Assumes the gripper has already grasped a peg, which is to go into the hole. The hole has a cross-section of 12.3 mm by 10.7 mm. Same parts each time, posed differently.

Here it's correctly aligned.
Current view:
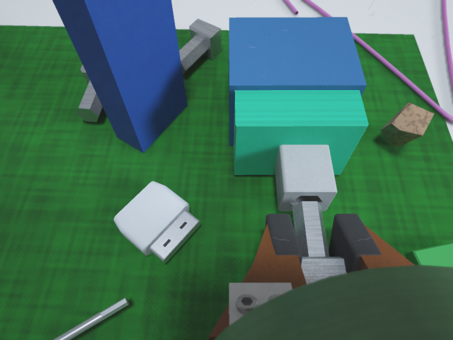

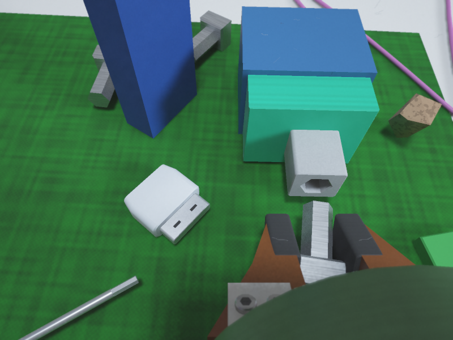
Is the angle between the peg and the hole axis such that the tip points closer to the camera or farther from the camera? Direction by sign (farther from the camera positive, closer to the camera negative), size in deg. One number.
-1
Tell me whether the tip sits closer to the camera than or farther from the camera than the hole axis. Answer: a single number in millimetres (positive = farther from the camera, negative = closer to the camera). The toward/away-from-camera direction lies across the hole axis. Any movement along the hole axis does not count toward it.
1.5
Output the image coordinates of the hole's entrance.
(316, 186)
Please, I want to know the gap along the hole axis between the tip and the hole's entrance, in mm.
8.6

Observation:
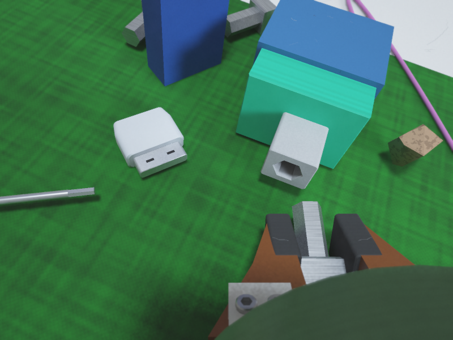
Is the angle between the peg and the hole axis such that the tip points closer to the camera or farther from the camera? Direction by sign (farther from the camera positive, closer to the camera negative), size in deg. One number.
-4
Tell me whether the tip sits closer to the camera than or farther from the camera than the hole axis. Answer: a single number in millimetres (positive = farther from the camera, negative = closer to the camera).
4.2
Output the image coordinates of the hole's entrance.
(287, 170)
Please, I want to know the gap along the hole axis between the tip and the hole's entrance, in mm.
11.5

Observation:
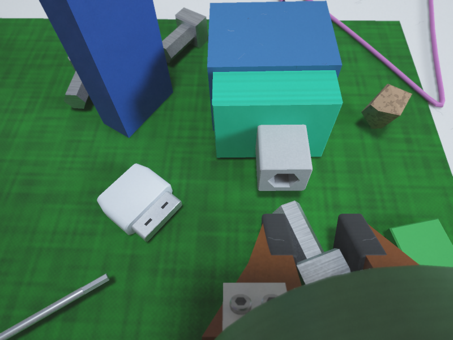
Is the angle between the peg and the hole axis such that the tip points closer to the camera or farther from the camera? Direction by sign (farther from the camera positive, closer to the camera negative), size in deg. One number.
-5
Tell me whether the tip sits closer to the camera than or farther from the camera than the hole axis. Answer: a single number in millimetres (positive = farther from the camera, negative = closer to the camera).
1.9
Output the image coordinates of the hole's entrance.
(283, 180)
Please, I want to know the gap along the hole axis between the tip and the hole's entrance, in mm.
11.5

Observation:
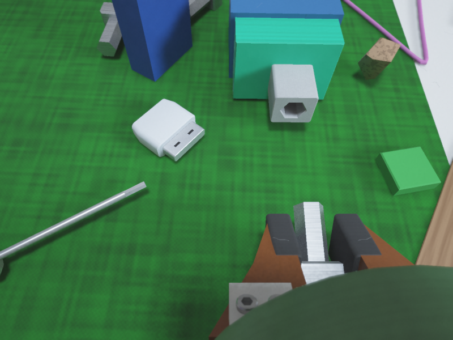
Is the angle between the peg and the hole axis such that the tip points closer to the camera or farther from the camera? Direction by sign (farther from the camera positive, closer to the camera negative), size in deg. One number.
-8
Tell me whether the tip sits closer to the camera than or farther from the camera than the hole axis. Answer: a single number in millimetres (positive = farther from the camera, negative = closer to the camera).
-4.9
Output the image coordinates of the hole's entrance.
(293, 110)
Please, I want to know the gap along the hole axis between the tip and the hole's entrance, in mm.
53.6

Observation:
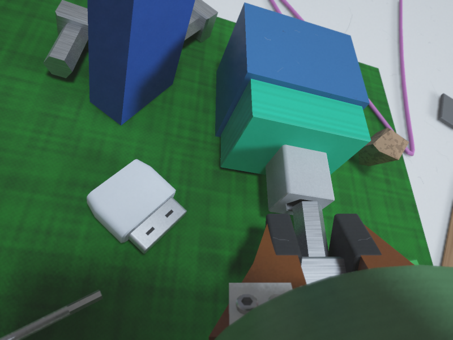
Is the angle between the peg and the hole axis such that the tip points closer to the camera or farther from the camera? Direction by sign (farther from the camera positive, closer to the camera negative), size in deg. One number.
0
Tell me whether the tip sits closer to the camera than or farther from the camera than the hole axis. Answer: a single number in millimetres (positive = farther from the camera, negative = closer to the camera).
0.8
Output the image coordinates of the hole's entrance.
(300, 206)
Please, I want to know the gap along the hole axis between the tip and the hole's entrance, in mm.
0.1

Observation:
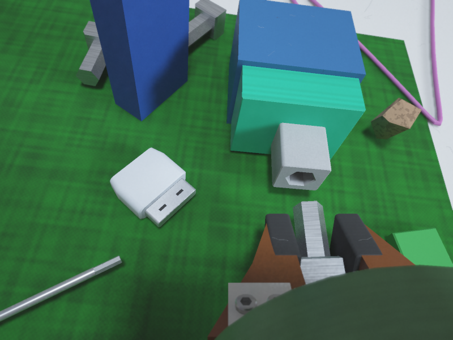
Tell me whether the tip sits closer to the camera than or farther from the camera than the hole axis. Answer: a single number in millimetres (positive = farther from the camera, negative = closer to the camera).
-0.8
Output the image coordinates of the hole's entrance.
(300, 179)
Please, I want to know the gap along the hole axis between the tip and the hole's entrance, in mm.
13.4

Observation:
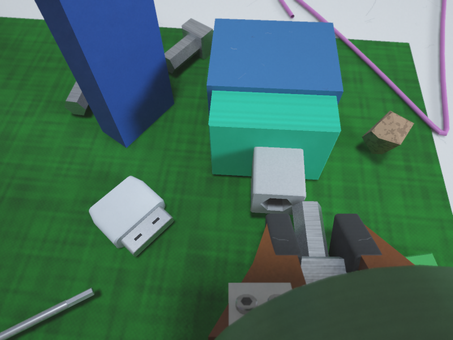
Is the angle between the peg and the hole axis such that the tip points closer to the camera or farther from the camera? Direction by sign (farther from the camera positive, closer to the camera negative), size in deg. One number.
-1
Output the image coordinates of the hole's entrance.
(276, 204)
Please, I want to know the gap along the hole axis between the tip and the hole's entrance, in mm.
0.7
